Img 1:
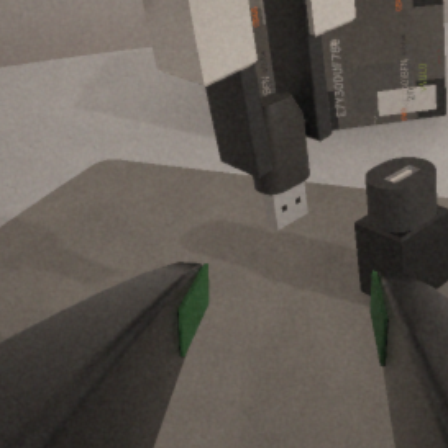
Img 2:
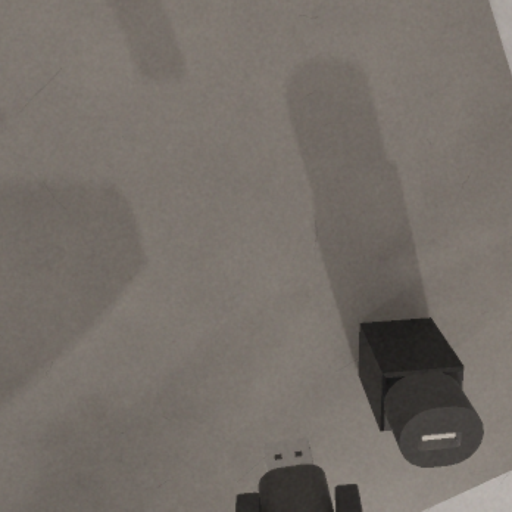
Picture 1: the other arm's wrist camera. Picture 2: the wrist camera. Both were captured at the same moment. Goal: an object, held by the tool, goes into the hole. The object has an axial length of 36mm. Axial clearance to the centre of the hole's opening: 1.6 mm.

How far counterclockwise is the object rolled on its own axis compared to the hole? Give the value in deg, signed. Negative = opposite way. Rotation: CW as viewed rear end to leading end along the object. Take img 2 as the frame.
3

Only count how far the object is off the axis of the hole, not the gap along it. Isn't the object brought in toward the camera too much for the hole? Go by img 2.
Yes

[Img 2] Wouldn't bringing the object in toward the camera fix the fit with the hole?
No

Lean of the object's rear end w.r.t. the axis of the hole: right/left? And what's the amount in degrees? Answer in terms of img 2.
0 degrees

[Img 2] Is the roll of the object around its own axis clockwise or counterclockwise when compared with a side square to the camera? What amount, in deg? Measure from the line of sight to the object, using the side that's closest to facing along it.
Clockwise, 4 degrees
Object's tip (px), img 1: (288, 219)
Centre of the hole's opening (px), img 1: (402, 174)
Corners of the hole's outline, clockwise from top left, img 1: (383, 179), (409, 165), (421, 169), (395, 183)
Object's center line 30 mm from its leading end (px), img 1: (274, 121)
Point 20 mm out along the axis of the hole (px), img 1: (399, 116)
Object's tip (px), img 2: (286, 446)
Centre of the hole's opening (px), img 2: (439, 441)
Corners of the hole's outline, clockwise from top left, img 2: (418, 436), (461, 431), (460, 446), (417, 451)
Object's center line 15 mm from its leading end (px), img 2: (293, 491)
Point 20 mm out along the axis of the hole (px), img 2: (469, 499)
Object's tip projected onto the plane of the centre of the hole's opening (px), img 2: (285, 442)
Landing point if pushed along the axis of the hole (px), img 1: (289, 224)
